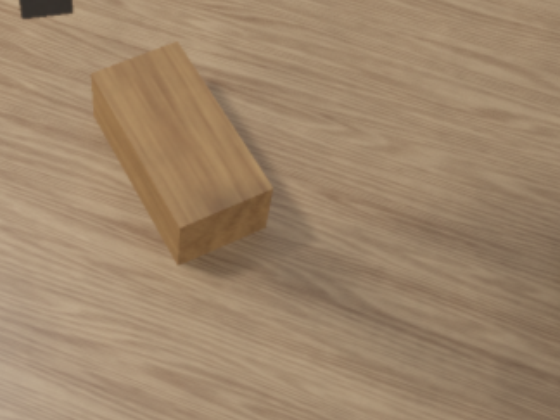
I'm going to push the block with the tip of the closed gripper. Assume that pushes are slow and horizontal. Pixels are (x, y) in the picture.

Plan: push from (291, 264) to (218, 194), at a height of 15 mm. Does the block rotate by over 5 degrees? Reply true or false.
false
